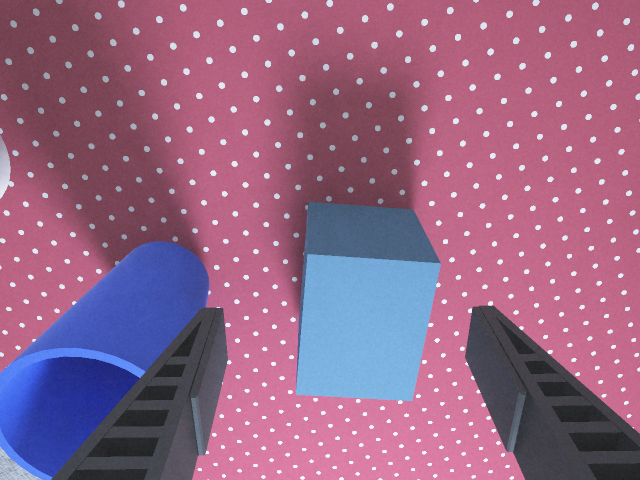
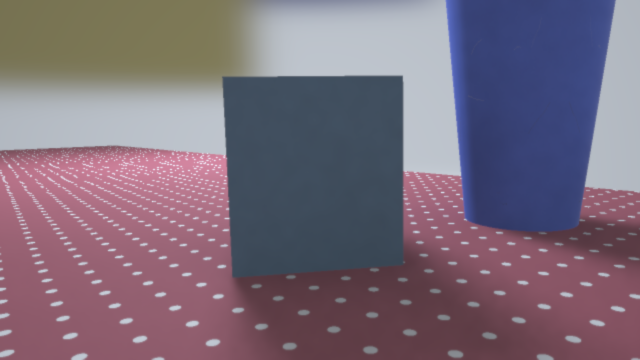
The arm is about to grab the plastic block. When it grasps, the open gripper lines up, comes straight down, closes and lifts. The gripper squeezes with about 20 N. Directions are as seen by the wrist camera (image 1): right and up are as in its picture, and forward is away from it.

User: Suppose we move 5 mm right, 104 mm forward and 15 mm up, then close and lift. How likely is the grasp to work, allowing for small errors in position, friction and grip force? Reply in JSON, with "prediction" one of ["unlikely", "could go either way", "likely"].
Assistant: {"prediction": "could go either way"}
